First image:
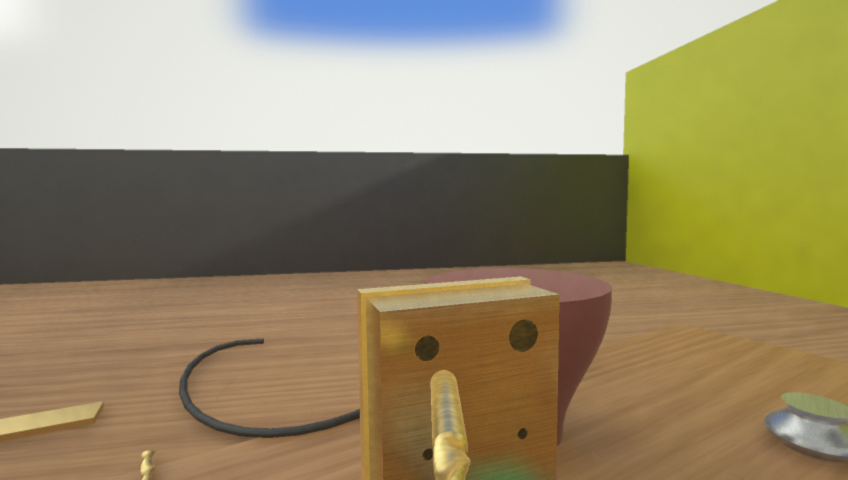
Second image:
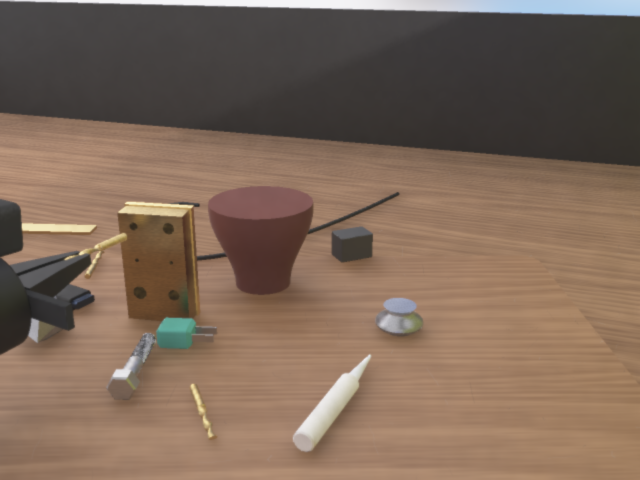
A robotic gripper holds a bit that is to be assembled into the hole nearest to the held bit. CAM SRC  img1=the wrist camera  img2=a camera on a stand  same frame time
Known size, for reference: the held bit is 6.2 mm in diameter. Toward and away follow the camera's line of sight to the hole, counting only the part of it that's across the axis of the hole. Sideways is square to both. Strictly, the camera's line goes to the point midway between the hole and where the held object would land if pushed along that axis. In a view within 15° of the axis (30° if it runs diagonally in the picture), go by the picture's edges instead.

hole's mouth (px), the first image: [427, 348]
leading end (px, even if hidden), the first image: [443, 381]
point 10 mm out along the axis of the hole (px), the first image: [441, 361]
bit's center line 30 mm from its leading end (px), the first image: [451, 458]
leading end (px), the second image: [124, 236]
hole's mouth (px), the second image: [133, 226]
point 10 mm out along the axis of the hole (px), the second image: [128, 230]
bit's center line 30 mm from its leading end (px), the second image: [96, 248]
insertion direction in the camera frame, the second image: [0.16, -0.35, 0.92]
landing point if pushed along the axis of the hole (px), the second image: [132, 230]
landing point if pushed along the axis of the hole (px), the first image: [423, 360]
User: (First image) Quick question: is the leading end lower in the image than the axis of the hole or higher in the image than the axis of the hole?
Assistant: lower
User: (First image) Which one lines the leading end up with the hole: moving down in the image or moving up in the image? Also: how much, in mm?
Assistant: up, 3.2 mm
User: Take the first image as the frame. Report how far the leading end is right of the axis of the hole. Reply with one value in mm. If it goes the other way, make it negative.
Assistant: -1.2
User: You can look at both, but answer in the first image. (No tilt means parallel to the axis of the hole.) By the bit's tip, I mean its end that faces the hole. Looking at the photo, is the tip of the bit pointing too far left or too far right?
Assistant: It's pointing too far right.
